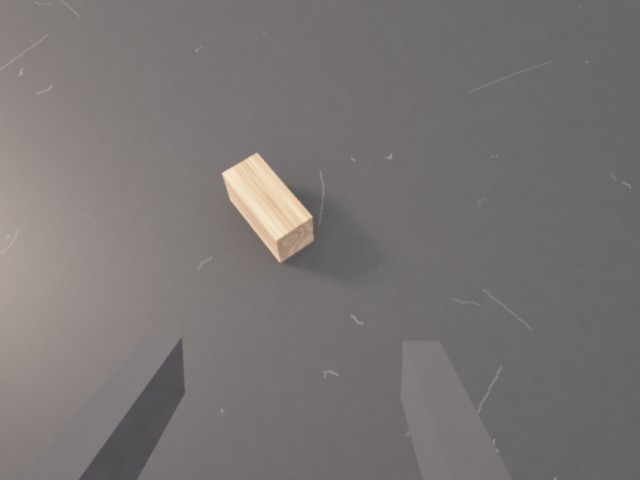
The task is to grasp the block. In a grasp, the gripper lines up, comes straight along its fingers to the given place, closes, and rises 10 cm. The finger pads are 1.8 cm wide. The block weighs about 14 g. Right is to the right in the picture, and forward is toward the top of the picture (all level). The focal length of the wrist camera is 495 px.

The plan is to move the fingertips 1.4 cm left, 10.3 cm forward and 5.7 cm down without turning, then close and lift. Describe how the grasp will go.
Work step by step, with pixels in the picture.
Open fingertips: (211, 182) and (340, 184)
Their height above the table: 1.9 cm
Way in: clear.
The fingers overlap it by 1.4 cm from their tips.
Width at the pads: 3.6 cm
Once gripped, the pads press on it head-on.
Weight: about 14 g
Center of mass: (268, 207)
The pads can hold that.
Answer: It's held firmly, and lifts cleanly.
